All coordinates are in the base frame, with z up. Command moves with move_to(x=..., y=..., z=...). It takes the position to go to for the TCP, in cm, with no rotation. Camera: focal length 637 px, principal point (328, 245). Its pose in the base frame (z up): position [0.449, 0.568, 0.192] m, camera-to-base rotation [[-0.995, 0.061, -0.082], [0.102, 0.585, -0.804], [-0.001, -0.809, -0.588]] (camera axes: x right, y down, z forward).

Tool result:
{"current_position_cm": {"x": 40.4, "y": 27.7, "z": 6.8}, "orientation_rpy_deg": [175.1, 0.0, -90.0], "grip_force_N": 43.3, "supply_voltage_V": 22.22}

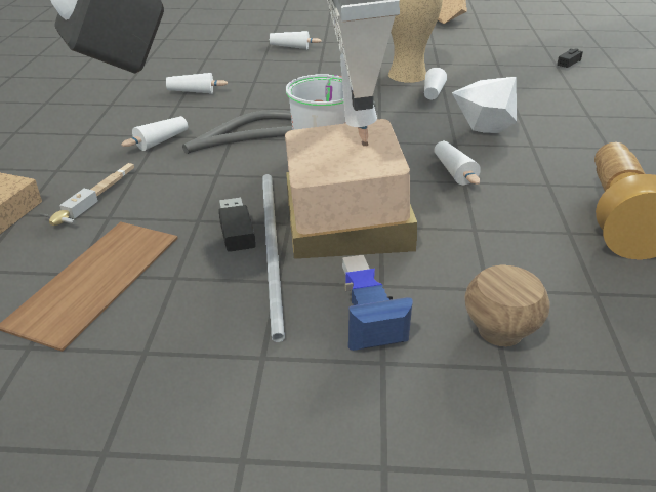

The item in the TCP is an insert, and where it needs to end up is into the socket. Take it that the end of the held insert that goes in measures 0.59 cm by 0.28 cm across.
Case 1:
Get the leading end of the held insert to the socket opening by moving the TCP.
move_to(x=40.4, y=27.7, z=6.7)
